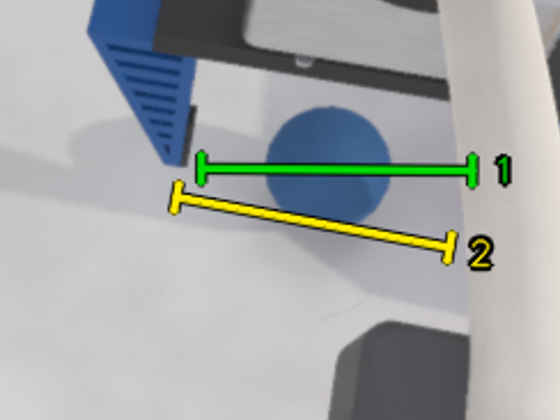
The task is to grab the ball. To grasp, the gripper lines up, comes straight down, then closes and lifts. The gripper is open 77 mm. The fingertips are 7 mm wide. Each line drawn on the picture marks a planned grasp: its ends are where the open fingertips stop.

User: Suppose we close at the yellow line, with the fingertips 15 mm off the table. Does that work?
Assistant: No
